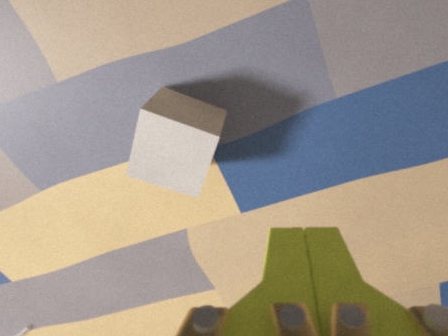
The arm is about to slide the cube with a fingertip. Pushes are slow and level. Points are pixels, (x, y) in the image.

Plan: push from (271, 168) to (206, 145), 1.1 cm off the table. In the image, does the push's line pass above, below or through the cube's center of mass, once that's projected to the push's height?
Through it

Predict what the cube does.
It slides along with almost no turn.
